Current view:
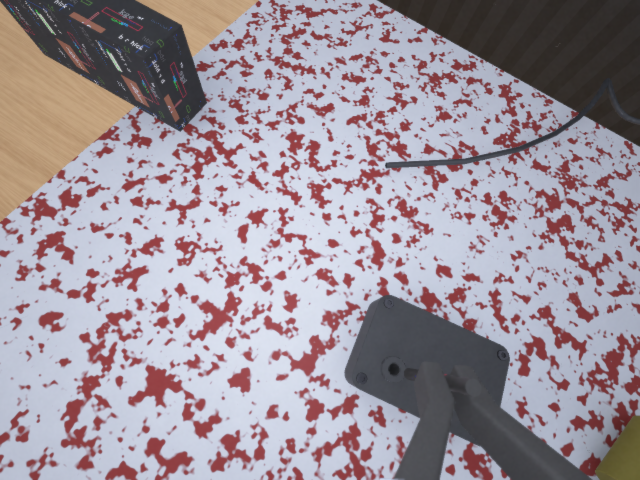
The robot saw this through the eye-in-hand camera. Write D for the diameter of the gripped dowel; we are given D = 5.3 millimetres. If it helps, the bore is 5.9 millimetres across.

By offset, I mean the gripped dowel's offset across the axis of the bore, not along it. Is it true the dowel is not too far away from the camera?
No
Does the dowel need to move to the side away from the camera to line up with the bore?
No
